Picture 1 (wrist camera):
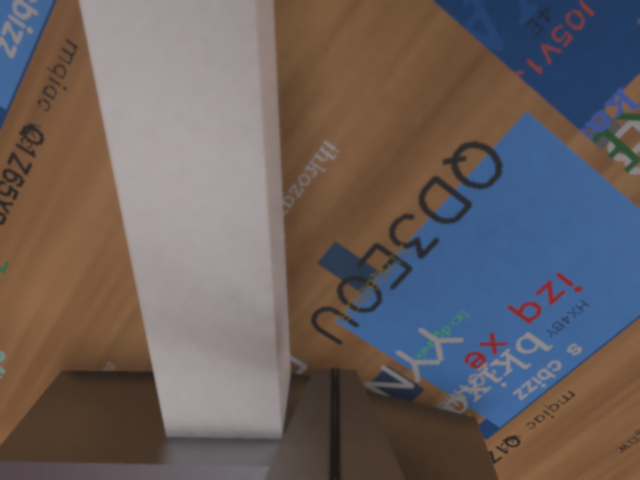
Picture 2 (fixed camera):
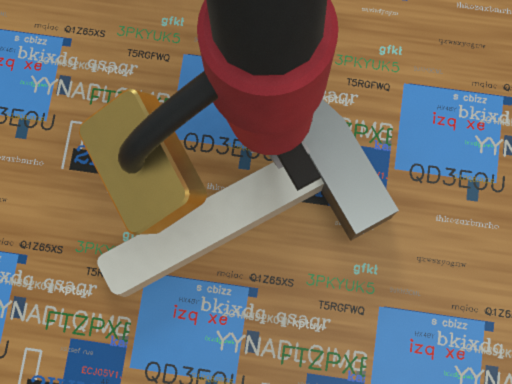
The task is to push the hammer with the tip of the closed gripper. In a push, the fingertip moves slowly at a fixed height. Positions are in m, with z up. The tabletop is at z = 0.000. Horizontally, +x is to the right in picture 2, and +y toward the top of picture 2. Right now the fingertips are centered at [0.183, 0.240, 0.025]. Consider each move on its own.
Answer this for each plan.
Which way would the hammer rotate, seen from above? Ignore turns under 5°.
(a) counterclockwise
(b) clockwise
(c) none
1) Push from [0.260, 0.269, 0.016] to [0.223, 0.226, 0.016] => c
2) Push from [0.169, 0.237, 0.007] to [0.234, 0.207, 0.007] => a
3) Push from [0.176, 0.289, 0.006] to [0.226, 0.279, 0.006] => b
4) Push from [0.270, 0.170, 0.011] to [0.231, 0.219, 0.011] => c
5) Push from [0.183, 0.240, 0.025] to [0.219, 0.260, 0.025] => b
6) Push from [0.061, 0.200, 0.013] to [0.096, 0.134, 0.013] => a
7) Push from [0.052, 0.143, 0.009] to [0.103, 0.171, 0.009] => c
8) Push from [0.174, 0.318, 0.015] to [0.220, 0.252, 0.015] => b
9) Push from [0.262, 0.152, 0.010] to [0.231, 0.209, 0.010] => c
